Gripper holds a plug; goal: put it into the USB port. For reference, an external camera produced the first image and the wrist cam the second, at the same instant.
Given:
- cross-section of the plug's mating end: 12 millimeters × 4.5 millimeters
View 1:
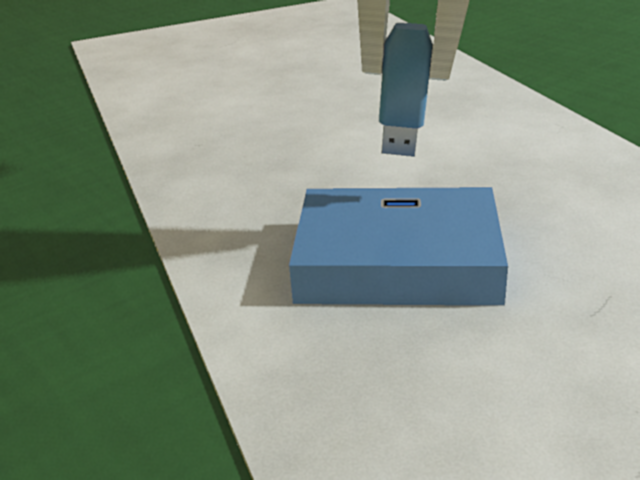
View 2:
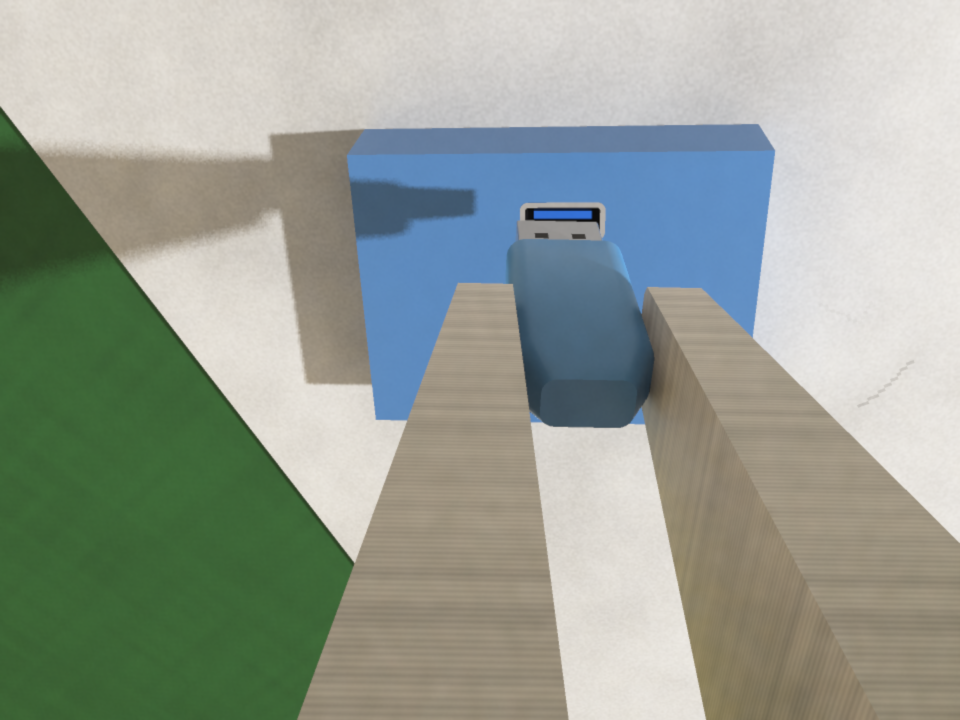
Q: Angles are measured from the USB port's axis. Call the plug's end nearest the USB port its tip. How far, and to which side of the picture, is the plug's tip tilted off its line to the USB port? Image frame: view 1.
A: 5.2° to the left
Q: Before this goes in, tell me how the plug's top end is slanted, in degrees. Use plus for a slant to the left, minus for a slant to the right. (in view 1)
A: -5.2°
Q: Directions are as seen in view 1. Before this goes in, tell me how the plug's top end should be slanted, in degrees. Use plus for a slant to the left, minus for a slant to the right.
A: +5.2°
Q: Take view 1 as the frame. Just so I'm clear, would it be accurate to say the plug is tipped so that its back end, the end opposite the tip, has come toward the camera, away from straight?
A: Yes
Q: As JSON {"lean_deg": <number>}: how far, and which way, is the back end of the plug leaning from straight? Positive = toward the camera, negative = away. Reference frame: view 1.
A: {"lean_deg": 1.5}
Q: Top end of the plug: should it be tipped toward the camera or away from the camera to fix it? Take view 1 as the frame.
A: away
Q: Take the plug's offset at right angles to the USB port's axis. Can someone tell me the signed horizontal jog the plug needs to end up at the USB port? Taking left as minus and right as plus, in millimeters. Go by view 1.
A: +0.8 mm
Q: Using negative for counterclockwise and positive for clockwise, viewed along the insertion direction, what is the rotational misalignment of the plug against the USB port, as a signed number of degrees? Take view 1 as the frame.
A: +3.8°
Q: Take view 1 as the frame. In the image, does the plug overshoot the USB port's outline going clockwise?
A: Yes.
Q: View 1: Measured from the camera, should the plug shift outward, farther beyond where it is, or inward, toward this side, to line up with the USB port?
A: Inward
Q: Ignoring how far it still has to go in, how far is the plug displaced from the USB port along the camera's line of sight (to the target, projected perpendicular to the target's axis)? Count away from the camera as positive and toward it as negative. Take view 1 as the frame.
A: +4.8 mm
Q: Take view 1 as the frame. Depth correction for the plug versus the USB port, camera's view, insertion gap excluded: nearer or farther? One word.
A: nearer
